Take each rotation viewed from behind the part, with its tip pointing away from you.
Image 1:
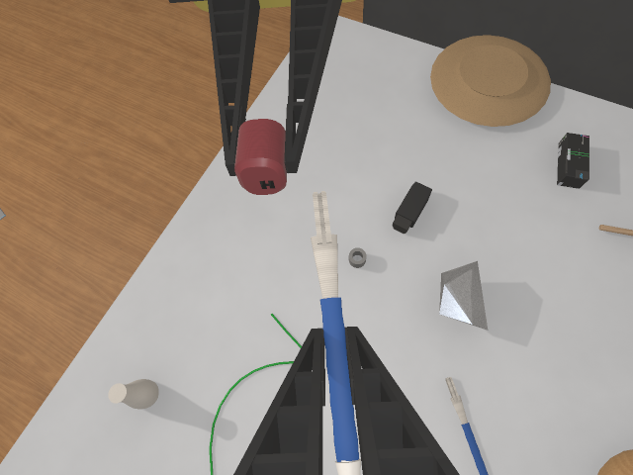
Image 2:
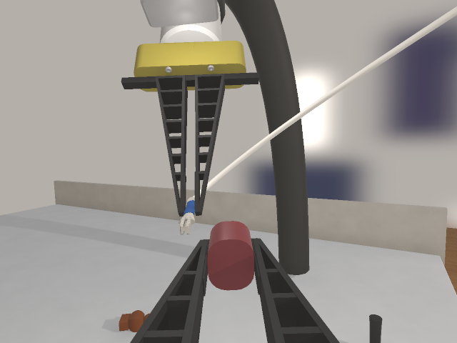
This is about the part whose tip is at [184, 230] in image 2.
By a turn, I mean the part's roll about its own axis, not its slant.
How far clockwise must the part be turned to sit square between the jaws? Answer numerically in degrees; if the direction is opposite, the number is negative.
0

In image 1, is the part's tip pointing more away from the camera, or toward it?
away
